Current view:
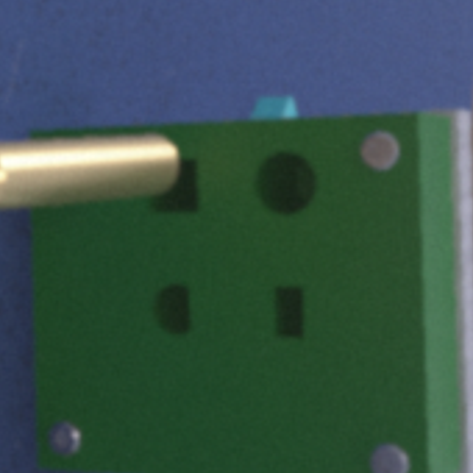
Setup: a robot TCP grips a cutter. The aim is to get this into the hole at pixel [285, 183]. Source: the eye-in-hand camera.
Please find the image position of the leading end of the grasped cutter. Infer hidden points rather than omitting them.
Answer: (156, 164)
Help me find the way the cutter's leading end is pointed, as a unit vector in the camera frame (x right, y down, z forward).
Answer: [0.67, -0.04, 0.74]
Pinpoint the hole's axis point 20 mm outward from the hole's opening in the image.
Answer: (243, 184)
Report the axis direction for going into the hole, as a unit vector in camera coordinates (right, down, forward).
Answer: [0.48, 0.00, 0.88]
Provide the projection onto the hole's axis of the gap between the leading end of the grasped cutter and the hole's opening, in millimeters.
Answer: 11.2 mm
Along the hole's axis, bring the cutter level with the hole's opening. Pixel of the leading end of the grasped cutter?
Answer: (183, 164)
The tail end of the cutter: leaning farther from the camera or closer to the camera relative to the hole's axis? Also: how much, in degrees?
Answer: Farther, 13 degrees
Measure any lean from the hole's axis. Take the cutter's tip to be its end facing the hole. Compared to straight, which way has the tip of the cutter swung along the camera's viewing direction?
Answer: Toward the camera
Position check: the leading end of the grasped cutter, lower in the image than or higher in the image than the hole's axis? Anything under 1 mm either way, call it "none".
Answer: Higher
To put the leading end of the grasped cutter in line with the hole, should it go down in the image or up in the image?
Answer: Down
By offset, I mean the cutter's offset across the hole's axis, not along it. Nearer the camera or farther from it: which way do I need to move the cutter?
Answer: Nearer the camera.
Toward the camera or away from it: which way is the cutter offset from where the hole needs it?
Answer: Away
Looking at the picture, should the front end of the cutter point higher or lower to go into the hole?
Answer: lower
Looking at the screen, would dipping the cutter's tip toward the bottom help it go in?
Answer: Yes
